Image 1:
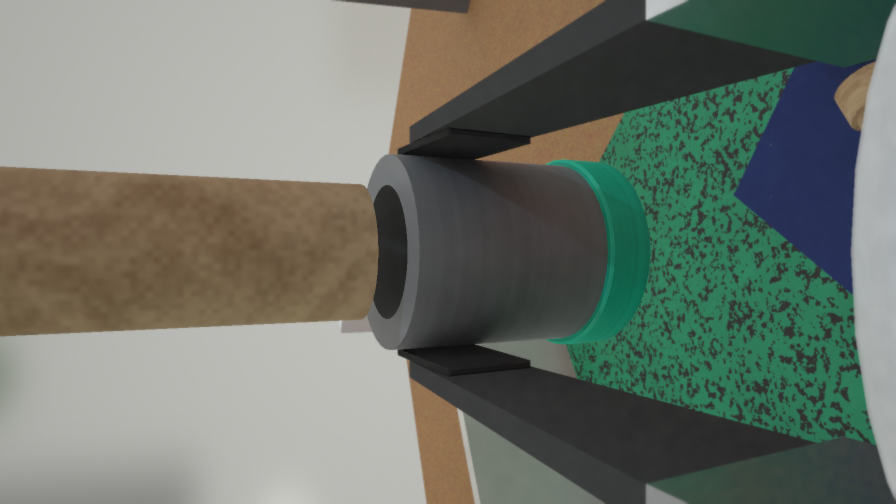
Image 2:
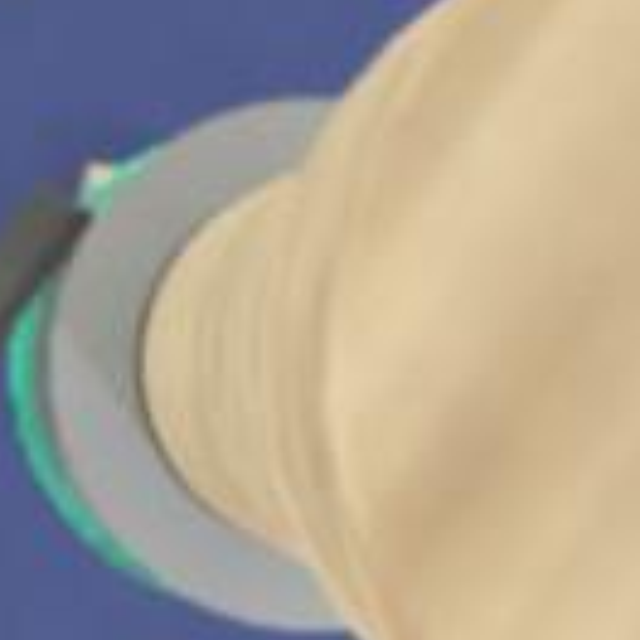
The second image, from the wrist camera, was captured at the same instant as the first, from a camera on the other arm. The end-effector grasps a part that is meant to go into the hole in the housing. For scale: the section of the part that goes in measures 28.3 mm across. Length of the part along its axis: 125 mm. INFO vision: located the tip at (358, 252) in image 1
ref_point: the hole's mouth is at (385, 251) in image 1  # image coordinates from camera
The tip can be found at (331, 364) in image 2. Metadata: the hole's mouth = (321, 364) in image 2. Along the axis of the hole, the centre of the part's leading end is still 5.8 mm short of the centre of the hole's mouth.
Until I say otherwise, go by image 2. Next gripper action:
It's lined up and straight, so slide it straight in.
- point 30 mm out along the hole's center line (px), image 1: (236, 251)
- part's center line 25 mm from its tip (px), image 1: (231, 251)
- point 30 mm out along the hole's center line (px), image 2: (380, 361)
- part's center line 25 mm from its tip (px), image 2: (381, 363)
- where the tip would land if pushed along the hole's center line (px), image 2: (321, 364)
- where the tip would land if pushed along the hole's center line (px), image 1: (385, 252)
